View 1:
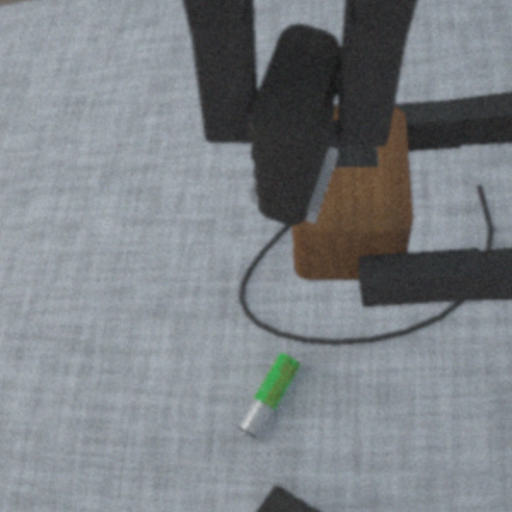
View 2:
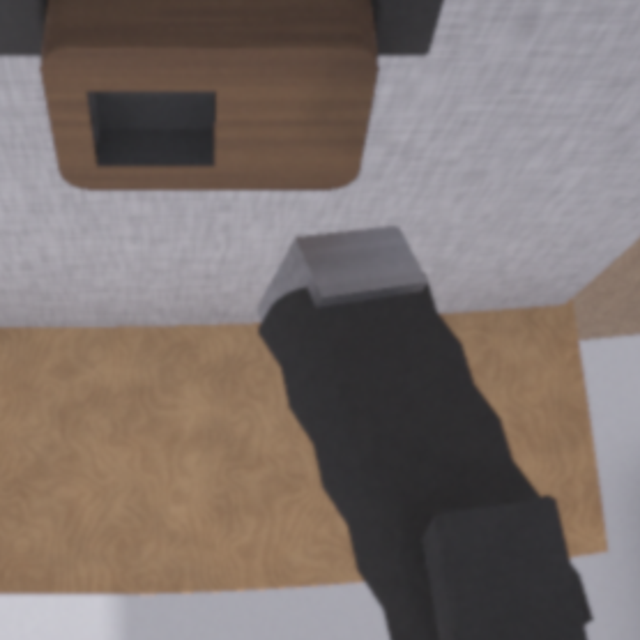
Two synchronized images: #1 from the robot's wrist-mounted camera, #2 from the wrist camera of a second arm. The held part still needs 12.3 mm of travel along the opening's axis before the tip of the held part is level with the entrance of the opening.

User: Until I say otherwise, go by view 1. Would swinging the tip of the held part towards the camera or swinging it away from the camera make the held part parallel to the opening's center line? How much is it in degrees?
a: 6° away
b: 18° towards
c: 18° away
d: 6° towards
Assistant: b
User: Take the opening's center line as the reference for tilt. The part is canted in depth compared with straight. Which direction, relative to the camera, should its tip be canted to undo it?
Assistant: Toward the camera
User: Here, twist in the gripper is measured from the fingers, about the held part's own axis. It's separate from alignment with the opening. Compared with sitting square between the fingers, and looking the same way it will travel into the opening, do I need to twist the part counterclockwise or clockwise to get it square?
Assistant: counterclockwise
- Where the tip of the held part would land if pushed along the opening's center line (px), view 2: (320, 188)
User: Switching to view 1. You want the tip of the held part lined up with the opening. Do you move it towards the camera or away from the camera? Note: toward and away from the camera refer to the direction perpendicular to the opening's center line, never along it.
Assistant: Away
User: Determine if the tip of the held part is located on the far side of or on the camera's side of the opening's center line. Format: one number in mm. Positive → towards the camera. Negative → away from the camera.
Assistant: 22.5
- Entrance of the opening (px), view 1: (347, 142)
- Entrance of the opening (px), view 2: (153, 130)
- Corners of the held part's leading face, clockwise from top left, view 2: (295, 236), (393, 225), (352, 290), (258, 303)
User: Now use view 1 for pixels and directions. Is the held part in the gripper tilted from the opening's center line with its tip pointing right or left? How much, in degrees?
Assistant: Left, 2°
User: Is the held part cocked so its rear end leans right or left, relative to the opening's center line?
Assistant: Right
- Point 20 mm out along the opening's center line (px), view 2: (148, 266)
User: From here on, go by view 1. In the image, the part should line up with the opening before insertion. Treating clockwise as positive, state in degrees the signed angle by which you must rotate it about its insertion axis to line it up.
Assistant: -17°
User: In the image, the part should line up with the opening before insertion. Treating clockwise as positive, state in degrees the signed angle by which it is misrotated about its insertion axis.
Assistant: +17°
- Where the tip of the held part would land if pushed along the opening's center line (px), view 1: (295, 213)
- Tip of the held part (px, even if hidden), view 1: (294, 183)
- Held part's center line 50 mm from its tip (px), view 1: (295, 95)
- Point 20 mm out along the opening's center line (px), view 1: (350, 90)
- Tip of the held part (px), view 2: (325, 265)
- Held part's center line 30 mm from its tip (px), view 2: (418, 464)
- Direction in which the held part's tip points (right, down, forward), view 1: [-0.02, 0.34, 0.94]
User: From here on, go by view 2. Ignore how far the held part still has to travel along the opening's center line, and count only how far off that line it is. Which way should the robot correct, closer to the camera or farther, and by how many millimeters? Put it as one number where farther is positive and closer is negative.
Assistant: -13.9 mm
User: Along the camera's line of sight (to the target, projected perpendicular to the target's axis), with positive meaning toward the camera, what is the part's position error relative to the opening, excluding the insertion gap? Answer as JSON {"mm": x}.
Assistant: {"mm": -13.9}
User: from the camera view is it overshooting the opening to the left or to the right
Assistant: to the right
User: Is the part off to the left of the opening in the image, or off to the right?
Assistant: It's off to the right.
